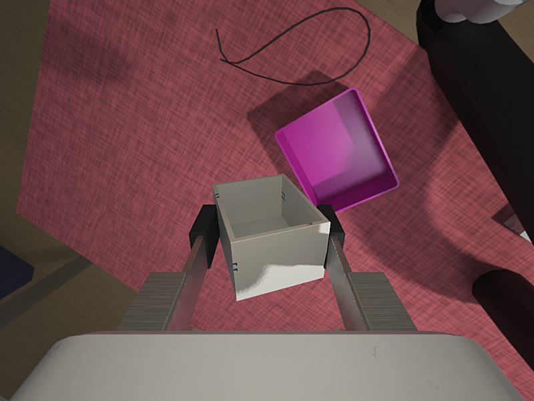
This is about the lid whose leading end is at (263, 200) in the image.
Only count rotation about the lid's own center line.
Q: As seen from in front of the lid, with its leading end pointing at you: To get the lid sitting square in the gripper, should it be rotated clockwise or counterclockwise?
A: clockwise
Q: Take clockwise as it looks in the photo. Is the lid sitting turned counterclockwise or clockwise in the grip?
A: counterclockwise
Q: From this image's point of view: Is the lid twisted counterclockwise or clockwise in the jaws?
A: counterclockwise
